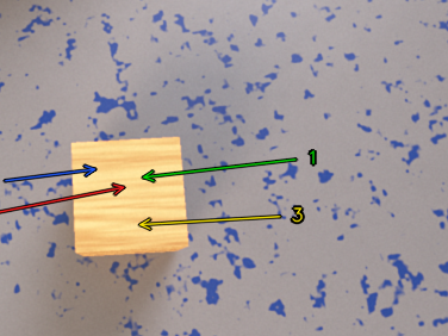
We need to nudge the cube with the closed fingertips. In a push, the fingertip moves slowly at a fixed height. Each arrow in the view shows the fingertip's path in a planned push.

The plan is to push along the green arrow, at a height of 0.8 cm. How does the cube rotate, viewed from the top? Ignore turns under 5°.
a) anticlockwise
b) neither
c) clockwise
a

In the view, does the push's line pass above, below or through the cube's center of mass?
Above it

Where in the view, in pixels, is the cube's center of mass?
(128, 201)

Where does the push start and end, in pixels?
From (295, 159) to (143, 177)
